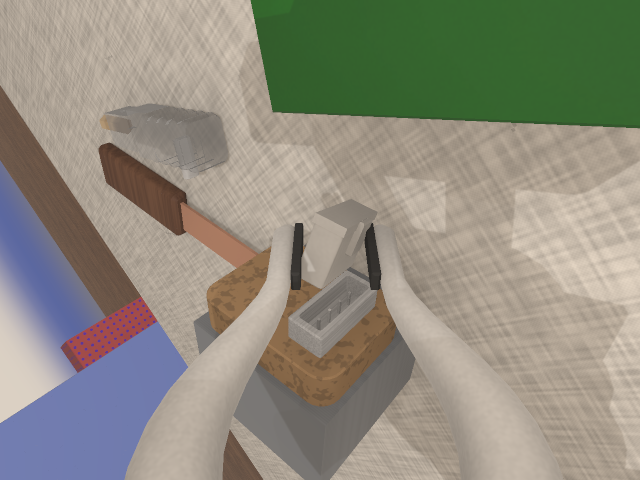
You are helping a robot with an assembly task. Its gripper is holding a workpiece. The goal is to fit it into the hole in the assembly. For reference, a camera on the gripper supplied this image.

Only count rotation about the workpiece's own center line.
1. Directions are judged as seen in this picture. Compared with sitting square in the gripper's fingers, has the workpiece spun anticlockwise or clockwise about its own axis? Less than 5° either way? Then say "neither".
Clockwise
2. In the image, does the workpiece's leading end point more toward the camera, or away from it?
Away
